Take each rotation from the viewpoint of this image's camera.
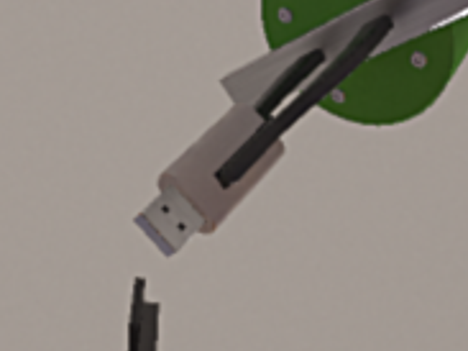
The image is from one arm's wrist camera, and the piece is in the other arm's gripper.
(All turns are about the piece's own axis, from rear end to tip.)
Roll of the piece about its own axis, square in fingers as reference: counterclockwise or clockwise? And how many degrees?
counterclockwise, 11°
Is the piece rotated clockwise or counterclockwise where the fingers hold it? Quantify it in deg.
counterclockwise, 11°
